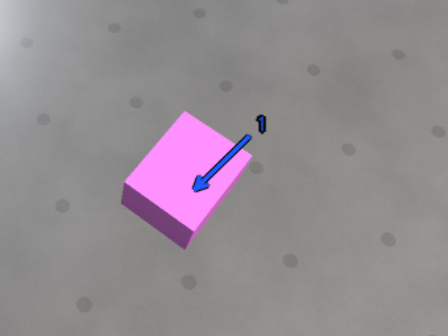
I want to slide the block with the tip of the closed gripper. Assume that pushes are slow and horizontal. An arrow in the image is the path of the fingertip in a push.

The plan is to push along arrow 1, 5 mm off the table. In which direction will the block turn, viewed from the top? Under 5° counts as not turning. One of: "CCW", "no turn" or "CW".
CW
